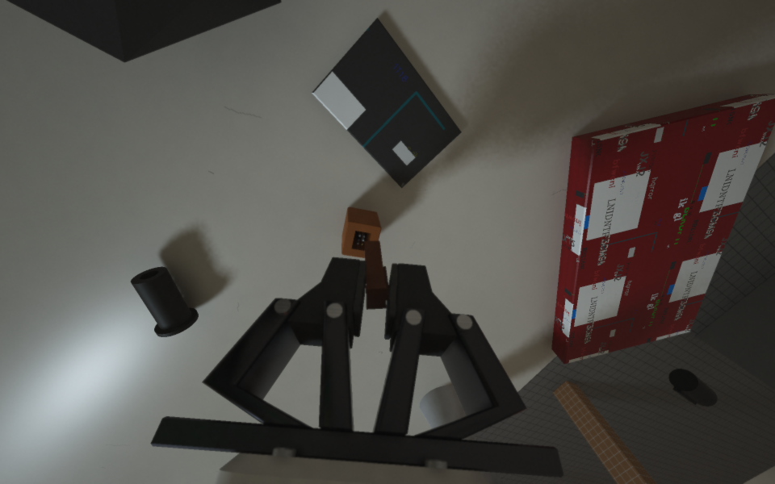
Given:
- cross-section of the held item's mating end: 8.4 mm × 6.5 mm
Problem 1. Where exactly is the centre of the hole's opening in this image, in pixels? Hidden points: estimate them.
(361,241)
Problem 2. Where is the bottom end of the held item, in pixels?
(372,248)
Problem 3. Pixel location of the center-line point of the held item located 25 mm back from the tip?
(375,290)
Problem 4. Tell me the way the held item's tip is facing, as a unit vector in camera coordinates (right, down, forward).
[-0.09, -0.58, 0.81]
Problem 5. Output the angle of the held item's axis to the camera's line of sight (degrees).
37°
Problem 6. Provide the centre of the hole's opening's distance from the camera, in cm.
12.7 cm
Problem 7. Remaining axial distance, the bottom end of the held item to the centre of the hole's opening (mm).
6.5 mm
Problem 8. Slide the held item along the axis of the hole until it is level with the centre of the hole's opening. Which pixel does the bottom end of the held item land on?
(370,241)
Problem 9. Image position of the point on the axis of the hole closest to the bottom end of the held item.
(362,247)
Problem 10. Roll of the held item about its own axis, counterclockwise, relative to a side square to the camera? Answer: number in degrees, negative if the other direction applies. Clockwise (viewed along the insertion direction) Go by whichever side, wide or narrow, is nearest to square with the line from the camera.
-4
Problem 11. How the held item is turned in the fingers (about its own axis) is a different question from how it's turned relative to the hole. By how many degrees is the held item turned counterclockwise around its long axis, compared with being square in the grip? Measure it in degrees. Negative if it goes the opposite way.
4
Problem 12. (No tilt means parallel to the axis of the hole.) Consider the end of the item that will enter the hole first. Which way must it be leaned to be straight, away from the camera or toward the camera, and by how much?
Away from the camera, 8°
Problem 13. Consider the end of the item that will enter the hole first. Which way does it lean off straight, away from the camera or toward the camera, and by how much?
Toward the camera, 8°
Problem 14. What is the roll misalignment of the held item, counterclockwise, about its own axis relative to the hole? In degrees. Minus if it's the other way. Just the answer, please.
14
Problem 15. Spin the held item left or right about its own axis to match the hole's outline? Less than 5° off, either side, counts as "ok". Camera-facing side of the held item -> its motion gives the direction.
Right
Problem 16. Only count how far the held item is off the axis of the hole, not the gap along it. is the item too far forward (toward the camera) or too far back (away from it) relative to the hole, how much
too far back, 1.0 mm
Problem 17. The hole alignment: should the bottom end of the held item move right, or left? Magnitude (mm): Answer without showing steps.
Left, 4.2 mm
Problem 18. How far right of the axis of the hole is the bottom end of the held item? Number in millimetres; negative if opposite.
4.2
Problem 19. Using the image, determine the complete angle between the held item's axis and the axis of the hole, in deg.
9°
